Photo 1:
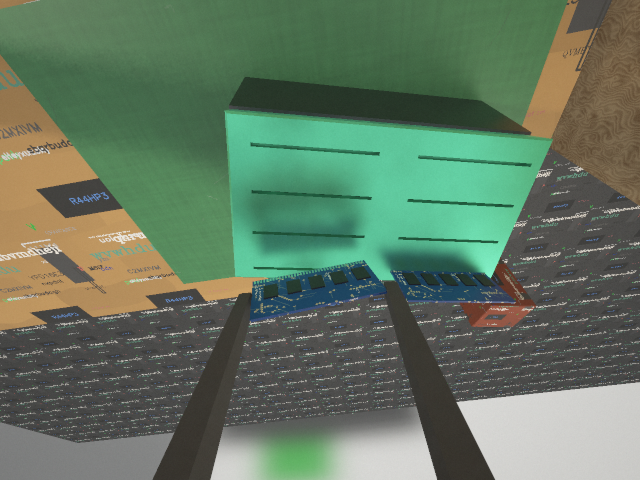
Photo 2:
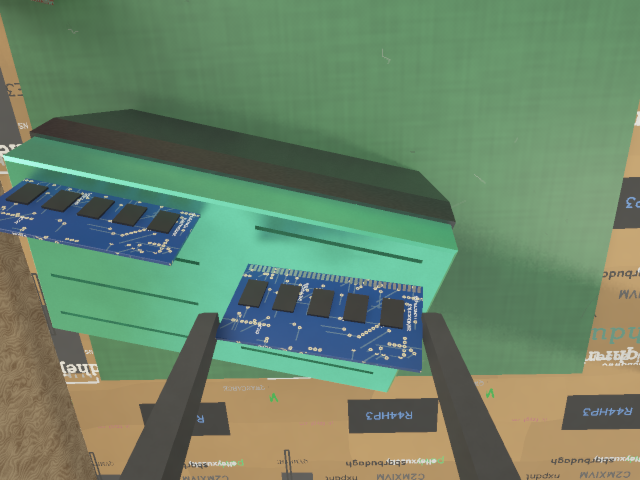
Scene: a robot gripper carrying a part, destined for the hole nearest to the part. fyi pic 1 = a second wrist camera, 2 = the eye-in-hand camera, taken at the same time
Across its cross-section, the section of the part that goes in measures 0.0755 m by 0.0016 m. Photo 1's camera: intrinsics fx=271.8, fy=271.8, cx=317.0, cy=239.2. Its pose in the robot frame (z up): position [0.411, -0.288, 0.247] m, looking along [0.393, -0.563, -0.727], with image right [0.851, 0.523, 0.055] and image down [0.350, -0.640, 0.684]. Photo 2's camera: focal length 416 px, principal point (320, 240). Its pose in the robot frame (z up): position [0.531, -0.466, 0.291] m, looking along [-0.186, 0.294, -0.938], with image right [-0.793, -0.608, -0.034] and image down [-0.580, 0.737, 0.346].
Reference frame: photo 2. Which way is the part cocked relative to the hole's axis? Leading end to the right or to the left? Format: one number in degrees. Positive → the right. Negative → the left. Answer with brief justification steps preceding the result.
Leading end at (332, 275)
30 mm back along its center line: (318, 332)
If it were straight, that would be at (327, 328)
The difference has a component of 8.4 px to the left
At about 2.69 px/mm, that's 8.4 / 2.69 = 3.1 mm
Its tail end leans asin(3.1 / 30) = 6° that way, so its leading end points to the right
Answer: 6
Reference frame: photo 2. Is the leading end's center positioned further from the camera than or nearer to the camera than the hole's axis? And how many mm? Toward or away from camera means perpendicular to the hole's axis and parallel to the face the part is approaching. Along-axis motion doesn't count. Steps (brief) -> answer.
Photo 2: leading end at (332, 275), hole at (339, 244)
Photo 1: leading end at (309, 271), hole at (307, 269)
Let g be the gap along the axis, d the offset away from photo 2's camera, and s the offset to the right in photo 2
s ≈ -1.6 mm
In photo 2 it looks 13.4 mm out along the axis: 0.6 g + 0.8 d + 0.01 s = 13.4
In photo 1 it looks 1.6 mm out along the axis: 0.55 g - 0.83 d = 1.6
Solving: g = 13.2 mm, d = 6.8 mm
Answer: Further, 6.8 mm
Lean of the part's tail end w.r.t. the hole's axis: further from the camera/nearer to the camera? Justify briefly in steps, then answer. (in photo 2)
If it were straight, the part would be seen about 41° from end-on
It's seen about 47° from end-on
Its tail end leans 47 - 41 = 6° further from the camera, so its leading end points nearer to the camera
Answer: Further
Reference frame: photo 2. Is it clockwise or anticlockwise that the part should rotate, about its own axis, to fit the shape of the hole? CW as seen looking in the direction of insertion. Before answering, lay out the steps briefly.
Across its leading end, its midline runs from (252, 265) to (418, 287)
Matched to the hole, that would run from (251, 253) to (414, 297)
So it's rolled about 11° anticlockwise
Answer: Clockwise
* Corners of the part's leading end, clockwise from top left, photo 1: (255, 281), (361, 260), (361, 262), (255, 283)
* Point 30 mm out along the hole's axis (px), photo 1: (309, 295)
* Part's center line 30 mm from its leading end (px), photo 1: (317, 296)
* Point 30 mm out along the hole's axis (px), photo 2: (335, 291)
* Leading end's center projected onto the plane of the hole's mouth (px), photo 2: (334, 256)
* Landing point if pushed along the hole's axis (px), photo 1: (308, 261)
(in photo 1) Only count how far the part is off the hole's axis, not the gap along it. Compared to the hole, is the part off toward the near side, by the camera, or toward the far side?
Toward the near side, 6.8 mm.
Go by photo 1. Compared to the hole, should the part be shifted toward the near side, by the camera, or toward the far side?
Toward the far side, 6.8 mm.
